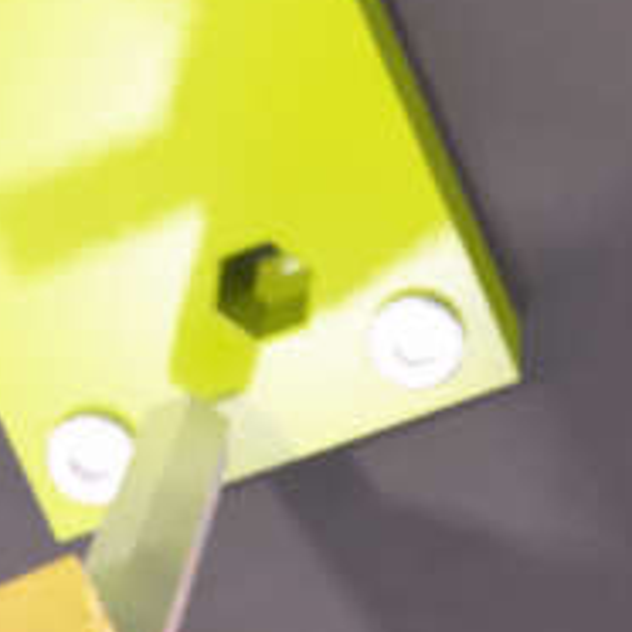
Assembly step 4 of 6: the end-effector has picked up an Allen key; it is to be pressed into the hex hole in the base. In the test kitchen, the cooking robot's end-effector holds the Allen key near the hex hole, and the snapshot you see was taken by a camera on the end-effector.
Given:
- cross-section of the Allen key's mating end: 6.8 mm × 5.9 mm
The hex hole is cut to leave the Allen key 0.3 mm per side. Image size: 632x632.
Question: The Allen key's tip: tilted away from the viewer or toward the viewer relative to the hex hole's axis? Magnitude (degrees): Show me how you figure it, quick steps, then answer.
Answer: Tip at (187, 434)
20 mm back along its center line: (143, 560)
If it were straight, that would be at (143, 560)
The difference has a component of 0.0 px away from the viewer
At about 14.73 px/mm, that's 0.0 / 14.73 = 0.0 mm
Its tail end leans asin(0.0 / 20) = 0° that way
Final answer: 0°
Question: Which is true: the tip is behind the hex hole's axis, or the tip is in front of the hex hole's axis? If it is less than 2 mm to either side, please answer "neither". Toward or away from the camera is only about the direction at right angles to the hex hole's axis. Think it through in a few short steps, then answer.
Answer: Tip at (187, 434), hex hole at (262, 293)
Gap along the axis ≈ 7.6 mm
Pushed straight in, it lands at (202, 393)
Its miss has a component of 114.0 px away from the viewer
Scale that way ≈ 13.05 px/mm
Offset = 114.0 / 13.05 = 8.7 mm
Final answer: Behind
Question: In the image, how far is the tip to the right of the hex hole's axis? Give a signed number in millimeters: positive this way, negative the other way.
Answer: -1.7
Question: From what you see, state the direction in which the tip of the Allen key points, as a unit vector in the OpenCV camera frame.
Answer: [0.16, -0.25, 0.95]
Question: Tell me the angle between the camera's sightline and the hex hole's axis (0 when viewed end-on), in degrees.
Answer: 21°
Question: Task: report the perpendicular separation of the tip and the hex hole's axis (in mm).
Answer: 8.9 mm
